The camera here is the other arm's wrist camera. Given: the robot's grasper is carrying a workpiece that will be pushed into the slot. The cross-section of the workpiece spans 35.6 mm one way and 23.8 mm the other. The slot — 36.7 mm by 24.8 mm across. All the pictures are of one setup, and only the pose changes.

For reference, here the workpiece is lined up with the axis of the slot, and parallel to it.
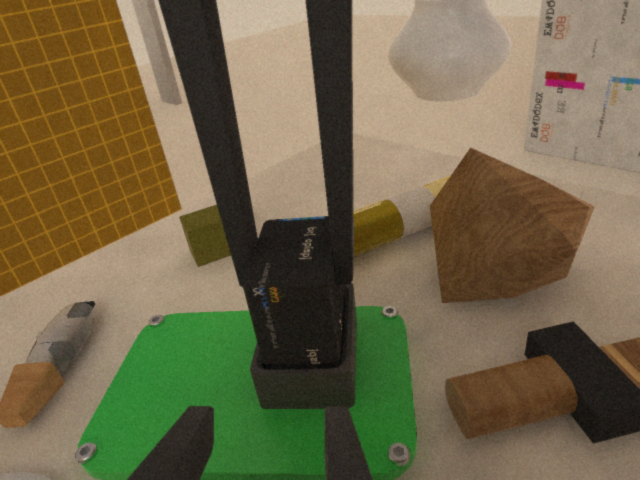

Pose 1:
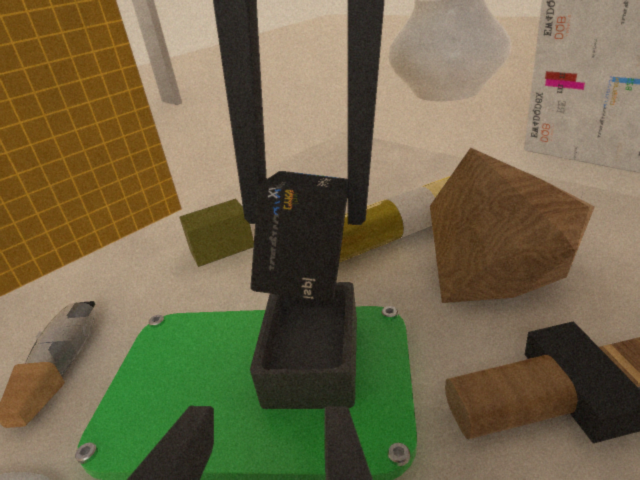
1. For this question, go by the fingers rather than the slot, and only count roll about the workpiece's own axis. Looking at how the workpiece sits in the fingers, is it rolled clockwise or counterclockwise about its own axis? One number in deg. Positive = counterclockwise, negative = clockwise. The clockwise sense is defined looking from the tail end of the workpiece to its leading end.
1
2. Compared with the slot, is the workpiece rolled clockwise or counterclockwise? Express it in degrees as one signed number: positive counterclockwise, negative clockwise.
0
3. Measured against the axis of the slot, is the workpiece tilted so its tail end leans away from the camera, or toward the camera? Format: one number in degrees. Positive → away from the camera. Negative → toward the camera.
16
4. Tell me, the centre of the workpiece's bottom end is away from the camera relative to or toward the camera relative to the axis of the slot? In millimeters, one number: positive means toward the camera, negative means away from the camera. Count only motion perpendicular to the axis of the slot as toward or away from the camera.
-2.2
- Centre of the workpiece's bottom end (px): (298, 276)
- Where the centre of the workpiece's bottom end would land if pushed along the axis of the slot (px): (306, 318)
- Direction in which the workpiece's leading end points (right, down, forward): [-0.11, 0.96, 0.26]

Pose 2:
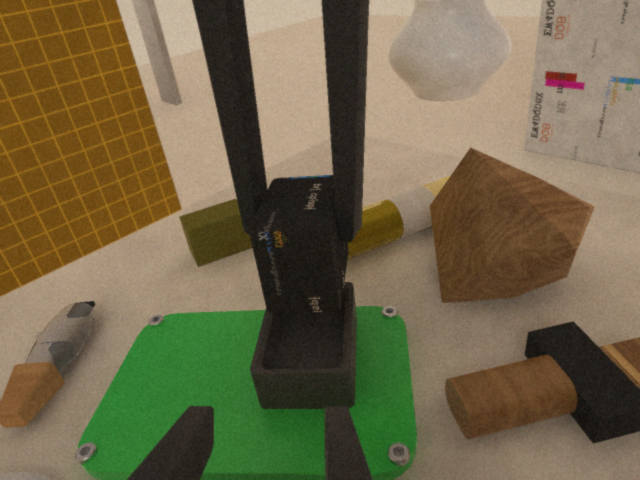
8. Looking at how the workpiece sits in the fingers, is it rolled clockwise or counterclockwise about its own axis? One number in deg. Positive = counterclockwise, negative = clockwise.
10
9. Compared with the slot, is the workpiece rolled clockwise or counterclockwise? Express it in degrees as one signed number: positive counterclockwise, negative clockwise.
-2
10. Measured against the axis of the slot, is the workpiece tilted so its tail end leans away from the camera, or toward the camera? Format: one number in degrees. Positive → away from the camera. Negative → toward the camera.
1
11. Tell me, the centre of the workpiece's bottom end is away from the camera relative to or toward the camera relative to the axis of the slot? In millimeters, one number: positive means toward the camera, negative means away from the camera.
-11.8
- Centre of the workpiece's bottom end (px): (310, 278)
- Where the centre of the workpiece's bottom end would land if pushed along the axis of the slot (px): (313, 298)
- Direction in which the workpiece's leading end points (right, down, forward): [0.12, 0.84, 0.52]

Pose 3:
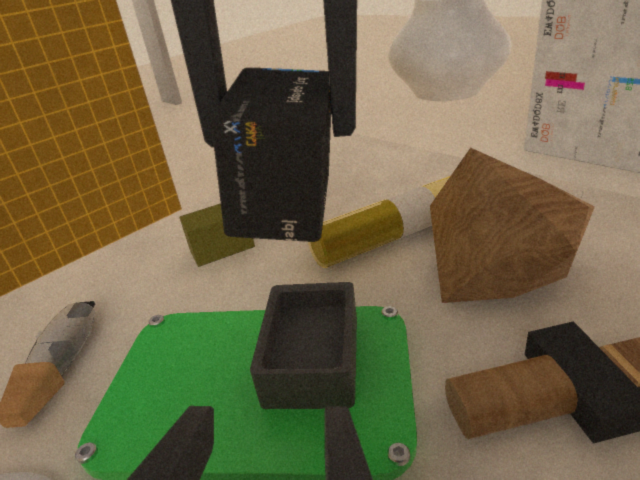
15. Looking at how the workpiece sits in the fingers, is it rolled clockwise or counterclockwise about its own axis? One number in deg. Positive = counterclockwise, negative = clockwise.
-6
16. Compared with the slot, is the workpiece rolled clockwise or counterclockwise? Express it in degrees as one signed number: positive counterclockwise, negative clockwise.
0
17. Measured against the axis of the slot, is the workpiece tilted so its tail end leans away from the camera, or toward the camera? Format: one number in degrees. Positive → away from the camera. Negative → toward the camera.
-5
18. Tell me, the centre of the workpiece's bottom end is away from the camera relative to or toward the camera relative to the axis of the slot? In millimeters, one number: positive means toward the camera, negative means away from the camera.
3.0
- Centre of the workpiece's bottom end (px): (281, 201)
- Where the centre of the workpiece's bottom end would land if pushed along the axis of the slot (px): (305, 329)
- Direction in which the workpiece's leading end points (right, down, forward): [-0.02, 0.80, 0.59]

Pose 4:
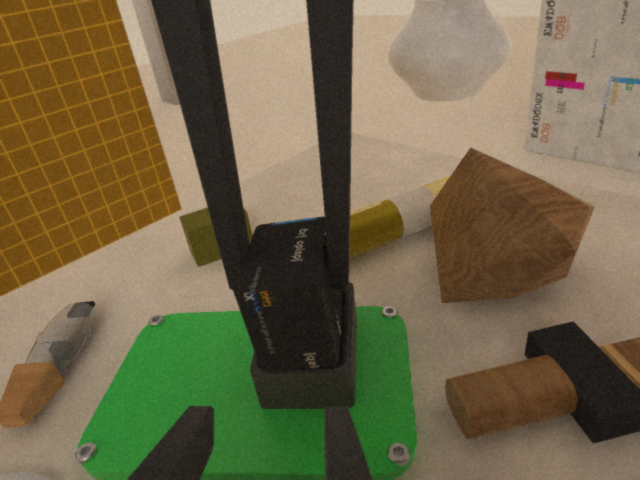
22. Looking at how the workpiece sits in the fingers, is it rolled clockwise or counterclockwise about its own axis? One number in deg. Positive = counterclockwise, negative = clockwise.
0
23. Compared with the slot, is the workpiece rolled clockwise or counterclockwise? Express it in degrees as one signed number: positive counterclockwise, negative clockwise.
1
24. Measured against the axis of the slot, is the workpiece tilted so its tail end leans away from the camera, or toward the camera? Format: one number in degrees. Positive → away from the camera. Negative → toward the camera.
2
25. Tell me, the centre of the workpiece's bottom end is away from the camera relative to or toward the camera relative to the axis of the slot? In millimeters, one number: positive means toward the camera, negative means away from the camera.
2.8
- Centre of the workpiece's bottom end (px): (304, 327)
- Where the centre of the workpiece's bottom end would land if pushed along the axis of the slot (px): (305, 329)
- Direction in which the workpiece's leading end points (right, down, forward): [0.18, 0.84, 0.52]

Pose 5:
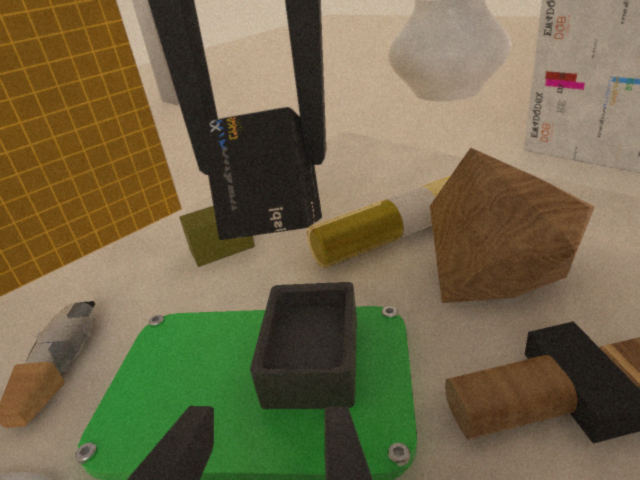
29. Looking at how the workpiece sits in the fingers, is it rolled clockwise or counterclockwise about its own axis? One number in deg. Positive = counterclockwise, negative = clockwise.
-1
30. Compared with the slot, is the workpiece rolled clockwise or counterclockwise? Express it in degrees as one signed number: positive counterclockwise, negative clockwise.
2
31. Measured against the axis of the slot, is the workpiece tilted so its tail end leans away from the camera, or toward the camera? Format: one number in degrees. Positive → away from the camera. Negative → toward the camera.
27
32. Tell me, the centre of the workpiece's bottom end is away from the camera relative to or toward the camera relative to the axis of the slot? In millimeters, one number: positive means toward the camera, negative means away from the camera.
-0.9
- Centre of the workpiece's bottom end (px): (276, 228)
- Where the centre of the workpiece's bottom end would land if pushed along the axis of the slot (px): (295, 323)
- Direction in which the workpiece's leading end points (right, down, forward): [0.15, 0.98, 0.10]

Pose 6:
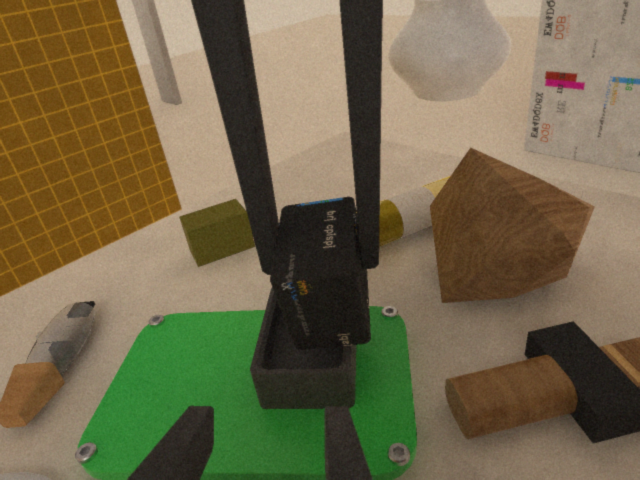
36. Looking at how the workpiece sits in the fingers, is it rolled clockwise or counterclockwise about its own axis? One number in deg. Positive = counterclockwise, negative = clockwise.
0
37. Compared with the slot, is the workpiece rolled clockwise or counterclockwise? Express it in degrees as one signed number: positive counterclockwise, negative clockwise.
1
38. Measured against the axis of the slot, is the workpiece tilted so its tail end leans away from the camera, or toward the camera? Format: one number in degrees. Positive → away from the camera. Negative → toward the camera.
-6
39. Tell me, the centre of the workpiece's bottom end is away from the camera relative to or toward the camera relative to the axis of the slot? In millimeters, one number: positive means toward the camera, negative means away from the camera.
-3.8
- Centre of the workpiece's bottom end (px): (333, 303)
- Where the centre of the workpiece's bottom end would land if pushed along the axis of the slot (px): (334, 311)
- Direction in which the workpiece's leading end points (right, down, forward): [0.20, 0.75, 0.63]
